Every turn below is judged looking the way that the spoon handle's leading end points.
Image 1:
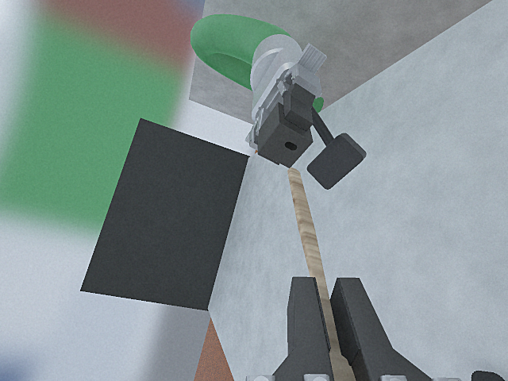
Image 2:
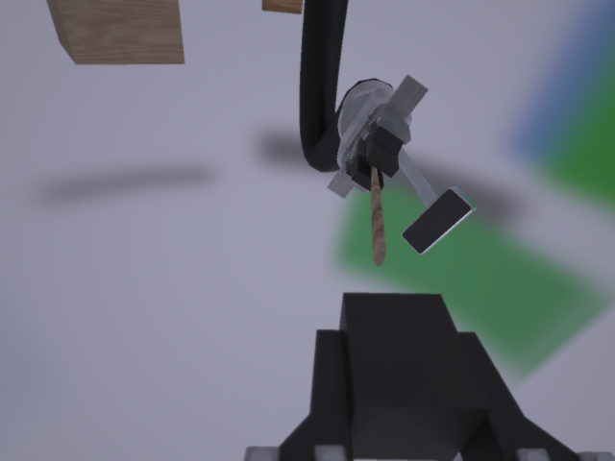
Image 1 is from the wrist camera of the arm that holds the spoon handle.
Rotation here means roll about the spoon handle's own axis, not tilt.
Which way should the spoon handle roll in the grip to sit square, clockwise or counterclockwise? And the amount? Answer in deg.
21° counterclockwise
